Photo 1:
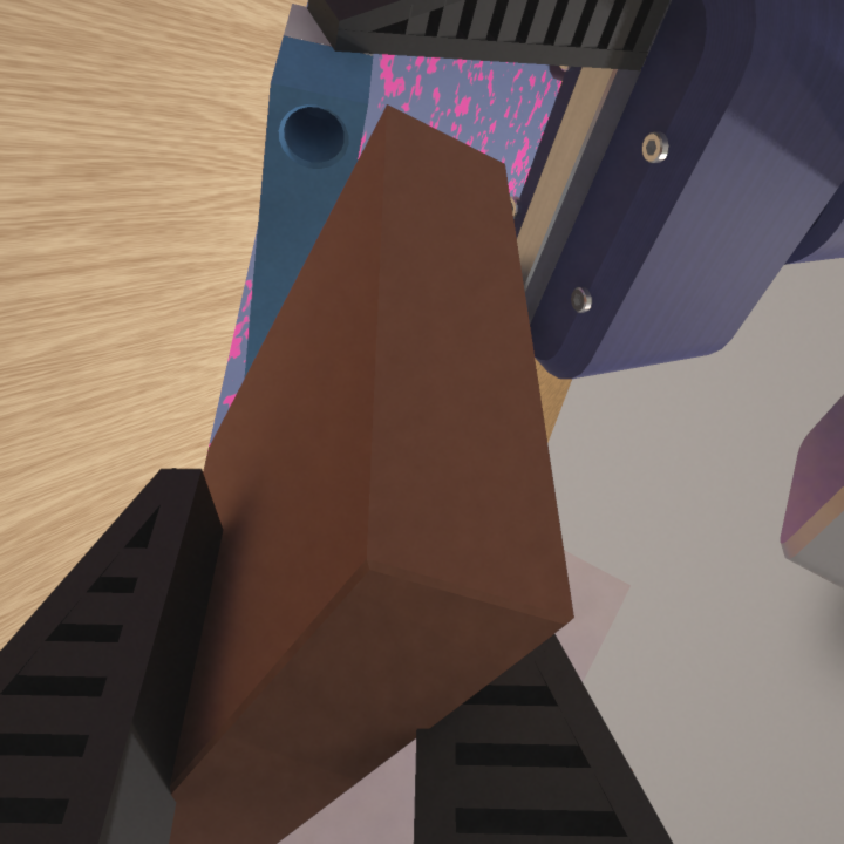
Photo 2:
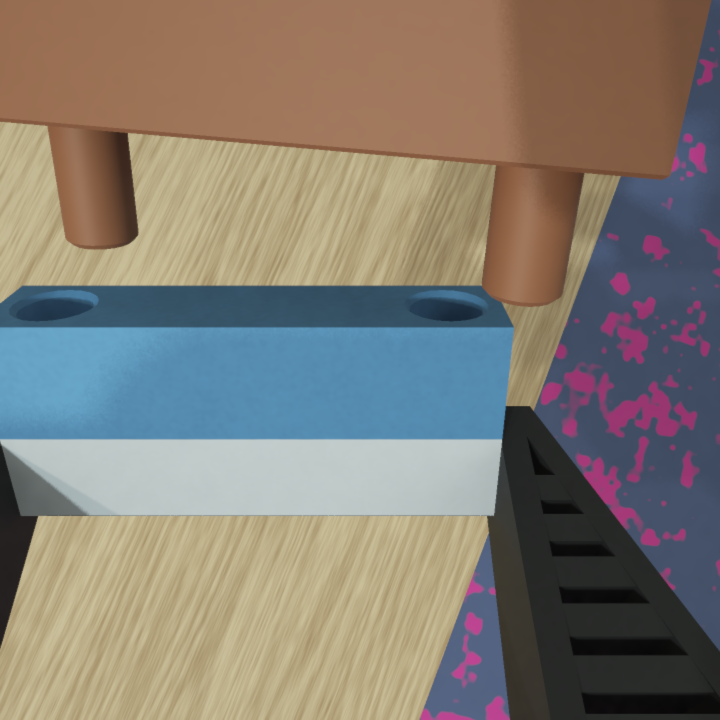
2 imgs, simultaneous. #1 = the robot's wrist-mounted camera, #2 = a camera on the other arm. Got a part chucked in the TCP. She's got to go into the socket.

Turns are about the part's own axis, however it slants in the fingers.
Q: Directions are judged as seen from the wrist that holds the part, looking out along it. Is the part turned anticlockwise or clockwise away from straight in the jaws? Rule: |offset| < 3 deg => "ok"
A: clockwise
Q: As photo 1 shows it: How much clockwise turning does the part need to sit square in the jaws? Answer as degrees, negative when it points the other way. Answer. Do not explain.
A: -28
